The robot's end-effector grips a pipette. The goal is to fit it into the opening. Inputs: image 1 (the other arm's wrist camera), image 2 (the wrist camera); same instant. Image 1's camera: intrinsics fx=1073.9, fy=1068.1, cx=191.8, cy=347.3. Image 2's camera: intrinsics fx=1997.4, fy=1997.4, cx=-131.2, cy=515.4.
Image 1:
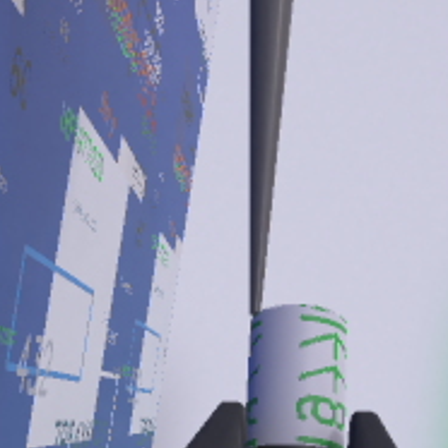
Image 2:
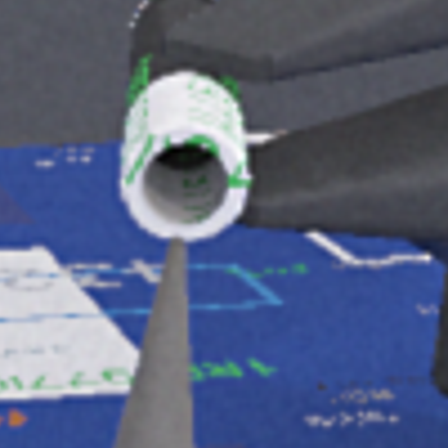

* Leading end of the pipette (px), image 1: [255, 313]
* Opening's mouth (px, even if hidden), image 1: [298, 320]
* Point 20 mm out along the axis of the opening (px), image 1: [304, 173]
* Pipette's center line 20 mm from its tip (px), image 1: [262, 171]
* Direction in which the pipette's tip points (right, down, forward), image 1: [-0.07, 0.93, -0.36]
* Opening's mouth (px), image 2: [184, 184]
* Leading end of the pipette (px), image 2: [177, 241]
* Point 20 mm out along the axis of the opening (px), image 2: [185, 260]
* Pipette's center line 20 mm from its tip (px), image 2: [168, 321]
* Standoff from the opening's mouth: 0.8 mm
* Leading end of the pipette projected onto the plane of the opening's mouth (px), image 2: [177, 238]
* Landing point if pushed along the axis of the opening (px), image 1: [254, 319]
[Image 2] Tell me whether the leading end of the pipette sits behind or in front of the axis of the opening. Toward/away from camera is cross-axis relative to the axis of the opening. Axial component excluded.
Behind
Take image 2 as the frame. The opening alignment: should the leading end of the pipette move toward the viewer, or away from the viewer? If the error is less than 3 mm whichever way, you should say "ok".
Toward
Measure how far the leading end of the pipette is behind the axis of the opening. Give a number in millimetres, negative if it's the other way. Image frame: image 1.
0.4
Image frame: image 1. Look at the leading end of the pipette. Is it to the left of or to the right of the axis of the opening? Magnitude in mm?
5.3 mm left
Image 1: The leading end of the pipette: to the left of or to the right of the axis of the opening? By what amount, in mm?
5.3 mm left
